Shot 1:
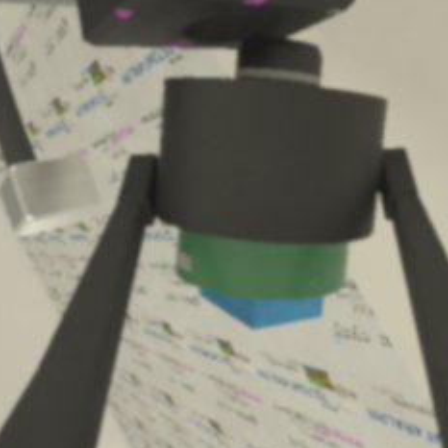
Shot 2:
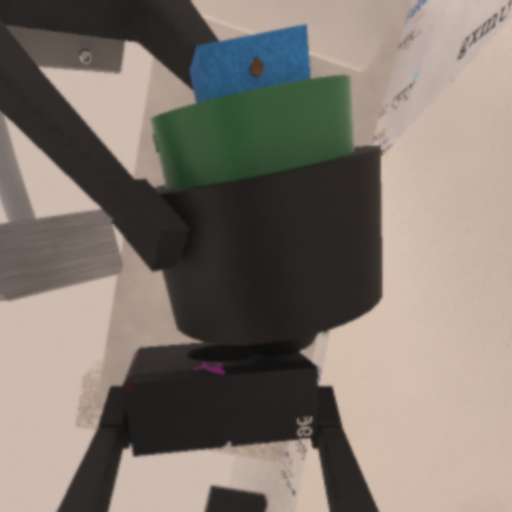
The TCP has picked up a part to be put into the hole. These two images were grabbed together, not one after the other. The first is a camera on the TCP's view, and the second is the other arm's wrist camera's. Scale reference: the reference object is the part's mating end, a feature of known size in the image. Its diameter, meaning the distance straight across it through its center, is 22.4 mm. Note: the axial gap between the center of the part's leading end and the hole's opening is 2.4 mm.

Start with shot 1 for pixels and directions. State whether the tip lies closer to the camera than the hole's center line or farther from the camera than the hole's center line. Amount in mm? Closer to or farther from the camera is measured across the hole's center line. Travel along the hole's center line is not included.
farther, 11 mm

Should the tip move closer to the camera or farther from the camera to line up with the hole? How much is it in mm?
closer, 11 mm

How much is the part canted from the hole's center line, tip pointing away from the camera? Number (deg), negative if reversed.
-4

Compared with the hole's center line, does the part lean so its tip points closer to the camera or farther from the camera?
closer
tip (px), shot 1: (281, 44)
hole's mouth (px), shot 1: (232, 29)
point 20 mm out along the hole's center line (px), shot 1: (244, 113)
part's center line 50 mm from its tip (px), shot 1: (264, 234)
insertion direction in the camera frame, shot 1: [-0.13, -0.99, -0.04]
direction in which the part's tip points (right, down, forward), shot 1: [0.09, -0.99, -0.09]
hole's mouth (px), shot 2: (227, 351)
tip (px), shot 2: (281, 341)
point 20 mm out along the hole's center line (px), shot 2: (222, 282)
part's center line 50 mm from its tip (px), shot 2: (255, 150)
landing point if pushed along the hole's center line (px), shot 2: (281, 349)
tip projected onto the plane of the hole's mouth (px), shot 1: (279, 35)
